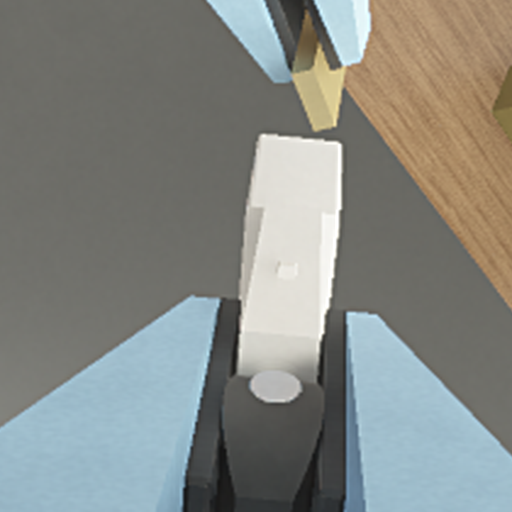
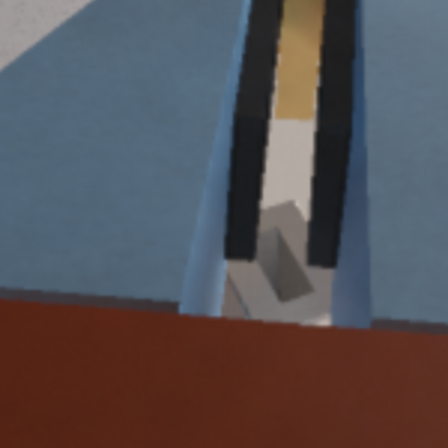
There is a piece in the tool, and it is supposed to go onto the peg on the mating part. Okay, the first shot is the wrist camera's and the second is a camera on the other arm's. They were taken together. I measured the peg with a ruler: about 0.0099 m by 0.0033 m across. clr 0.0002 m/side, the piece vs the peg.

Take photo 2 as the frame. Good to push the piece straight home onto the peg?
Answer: Not yet. Tilt the piece's tail end 6 degrees left and 5 degrees farther from the camera, pivoting on its leading end. Roll it 25 degrees counterclockwise, as seen from its tail end. Then push it straight on.

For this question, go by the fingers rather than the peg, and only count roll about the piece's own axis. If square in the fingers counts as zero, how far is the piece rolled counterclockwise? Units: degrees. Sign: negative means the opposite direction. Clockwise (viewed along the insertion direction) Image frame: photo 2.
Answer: 0
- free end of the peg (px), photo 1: [313, 100]
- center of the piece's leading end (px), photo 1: [294, 196]
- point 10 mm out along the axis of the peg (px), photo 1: [306, 138]
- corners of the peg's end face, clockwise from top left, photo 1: [291, 74], [313, 69], [335, 126], [314, 131]
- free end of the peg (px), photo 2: [295, 82]
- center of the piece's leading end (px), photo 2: [278, 263]
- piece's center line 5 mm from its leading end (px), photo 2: [280, 301]
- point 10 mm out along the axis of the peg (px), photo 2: [288, 161]
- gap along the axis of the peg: 24 mm
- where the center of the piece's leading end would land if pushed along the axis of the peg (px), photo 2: [295, 82]
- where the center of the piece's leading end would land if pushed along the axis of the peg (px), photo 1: [313, 100]

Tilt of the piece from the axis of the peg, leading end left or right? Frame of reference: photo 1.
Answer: left

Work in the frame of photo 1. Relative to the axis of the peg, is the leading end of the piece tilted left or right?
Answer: left
